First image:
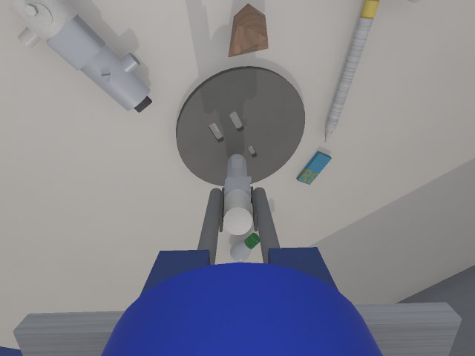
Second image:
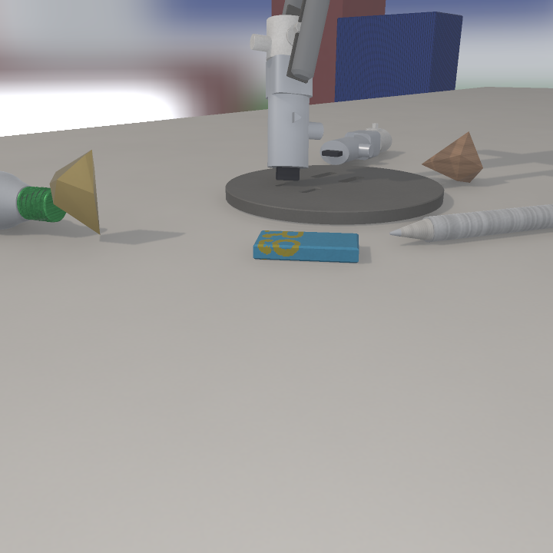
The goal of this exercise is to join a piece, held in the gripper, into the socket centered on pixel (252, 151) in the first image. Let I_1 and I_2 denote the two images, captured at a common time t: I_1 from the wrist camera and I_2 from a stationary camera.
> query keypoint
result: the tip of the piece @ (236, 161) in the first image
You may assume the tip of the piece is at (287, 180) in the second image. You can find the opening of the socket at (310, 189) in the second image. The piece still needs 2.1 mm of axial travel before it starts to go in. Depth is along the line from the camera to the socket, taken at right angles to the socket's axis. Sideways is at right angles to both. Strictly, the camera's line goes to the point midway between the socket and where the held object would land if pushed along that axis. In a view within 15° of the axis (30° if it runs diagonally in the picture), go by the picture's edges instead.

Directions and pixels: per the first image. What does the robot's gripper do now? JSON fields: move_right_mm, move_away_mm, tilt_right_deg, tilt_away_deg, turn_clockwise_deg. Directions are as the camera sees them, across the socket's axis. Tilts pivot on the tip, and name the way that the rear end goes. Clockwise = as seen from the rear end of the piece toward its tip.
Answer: {"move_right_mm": 13.9, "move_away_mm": 0.4, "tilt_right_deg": 10, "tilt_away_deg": 12, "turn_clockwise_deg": -25}
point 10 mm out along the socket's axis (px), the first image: (256, 159)
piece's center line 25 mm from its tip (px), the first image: (237, 179)
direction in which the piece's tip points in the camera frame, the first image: [-0.02, -0.54, 0.84]
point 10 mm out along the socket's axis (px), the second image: (310, 166)
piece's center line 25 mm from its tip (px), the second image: (288, 122)
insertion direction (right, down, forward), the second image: [0.01, 0.93, 0.37]
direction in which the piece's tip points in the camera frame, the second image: [-0.01, 0.99, 0.11]
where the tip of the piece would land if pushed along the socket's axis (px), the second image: (287, 185)
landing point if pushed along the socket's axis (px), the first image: (236, 159)
